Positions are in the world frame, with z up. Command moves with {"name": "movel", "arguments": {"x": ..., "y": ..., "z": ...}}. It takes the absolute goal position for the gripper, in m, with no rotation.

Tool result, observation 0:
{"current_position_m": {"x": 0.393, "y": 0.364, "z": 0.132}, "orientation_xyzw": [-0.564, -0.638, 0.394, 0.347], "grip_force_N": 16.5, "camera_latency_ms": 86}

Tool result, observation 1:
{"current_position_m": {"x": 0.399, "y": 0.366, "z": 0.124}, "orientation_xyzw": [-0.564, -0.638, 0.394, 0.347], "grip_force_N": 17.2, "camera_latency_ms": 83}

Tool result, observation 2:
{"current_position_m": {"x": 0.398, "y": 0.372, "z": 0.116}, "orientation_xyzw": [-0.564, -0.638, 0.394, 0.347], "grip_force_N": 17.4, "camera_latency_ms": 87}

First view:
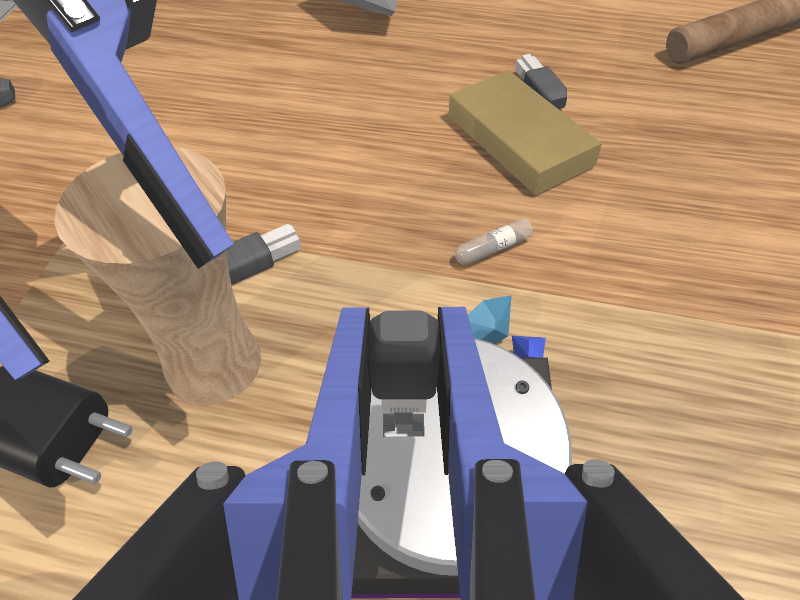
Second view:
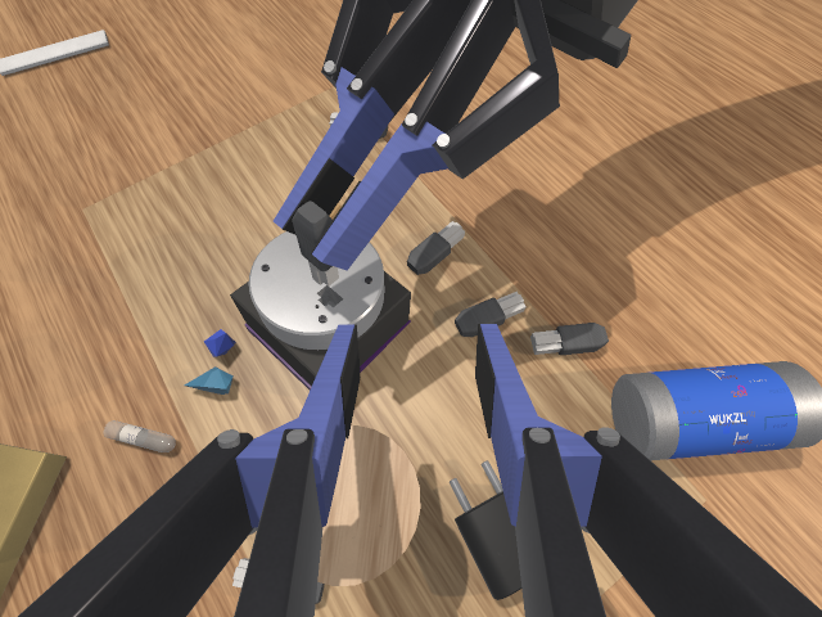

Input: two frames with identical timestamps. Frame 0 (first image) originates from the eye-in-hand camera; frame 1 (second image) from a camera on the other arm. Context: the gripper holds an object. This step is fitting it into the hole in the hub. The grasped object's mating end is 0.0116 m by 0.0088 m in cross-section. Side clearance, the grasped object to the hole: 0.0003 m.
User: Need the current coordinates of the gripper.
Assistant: {"x": 0.398, "y": 0.372, "z": 0.116}

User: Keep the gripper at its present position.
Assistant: {"name": "movel", "arguments": {"x": 0.398, "y": 0.372, "z": 0.116}}
